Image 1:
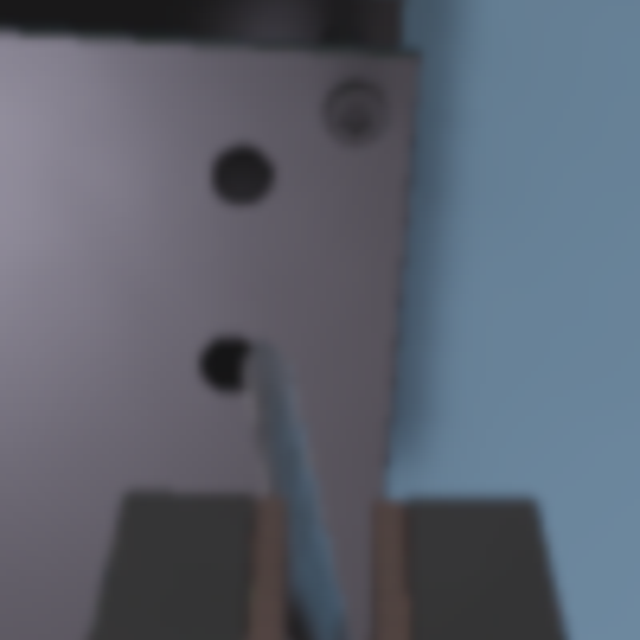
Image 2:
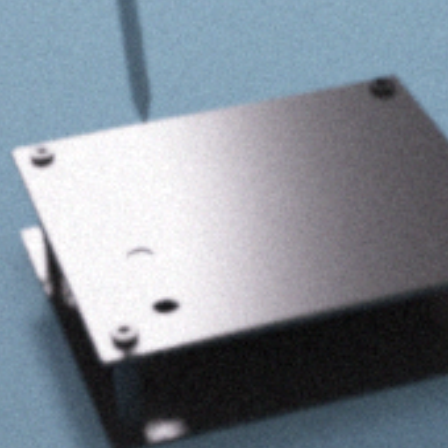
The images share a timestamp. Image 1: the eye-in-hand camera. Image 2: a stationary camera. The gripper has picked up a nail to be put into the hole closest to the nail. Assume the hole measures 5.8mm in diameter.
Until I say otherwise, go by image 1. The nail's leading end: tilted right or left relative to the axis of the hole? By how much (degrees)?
Left, 3°
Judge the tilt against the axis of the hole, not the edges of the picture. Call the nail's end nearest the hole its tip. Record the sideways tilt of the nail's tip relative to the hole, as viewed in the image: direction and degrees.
Left, 3°
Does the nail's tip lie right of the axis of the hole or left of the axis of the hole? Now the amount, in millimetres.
Right, 1 mm
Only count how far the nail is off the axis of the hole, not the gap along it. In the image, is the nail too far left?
No
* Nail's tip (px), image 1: (261, 342)
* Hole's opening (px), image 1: (242, 175)
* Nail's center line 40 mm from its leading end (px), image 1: (312, 599)
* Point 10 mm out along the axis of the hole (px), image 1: (243, 213)
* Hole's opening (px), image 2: (165, 306)
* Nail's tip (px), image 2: (145, 125)
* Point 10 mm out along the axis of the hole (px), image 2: (161, 261)
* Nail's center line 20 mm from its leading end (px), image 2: (129, 20)
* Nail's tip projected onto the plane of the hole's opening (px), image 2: (161, 307)
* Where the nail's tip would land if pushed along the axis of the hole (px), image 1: (252, 175)
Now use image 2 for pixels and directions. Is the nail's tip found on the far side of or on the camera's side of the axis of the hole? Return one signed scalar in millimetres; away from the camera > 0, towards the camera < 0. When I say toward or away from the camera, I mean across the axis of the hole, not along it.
0
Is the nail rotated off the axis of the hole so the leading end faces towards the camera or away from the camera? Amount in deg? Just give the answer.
Away, 1°
